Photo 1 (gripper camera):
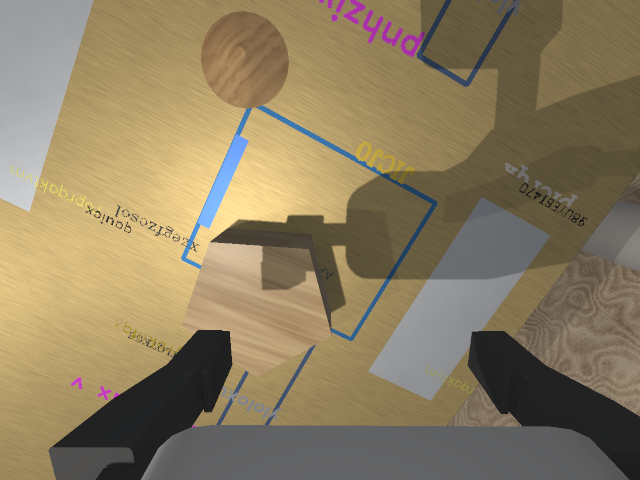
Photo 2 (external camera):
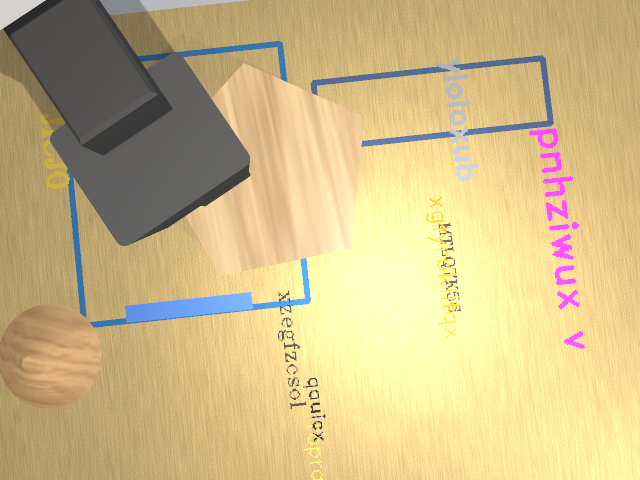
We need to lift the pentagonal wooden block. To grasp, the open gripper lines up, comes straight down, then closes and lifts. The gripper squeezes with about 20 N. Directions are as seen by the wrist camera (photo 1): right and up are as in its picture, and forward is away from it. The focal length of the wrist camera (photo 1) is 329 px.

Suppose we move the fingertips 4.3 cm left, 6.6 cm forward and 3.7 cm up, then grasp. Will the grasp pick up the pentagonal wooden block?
Yes
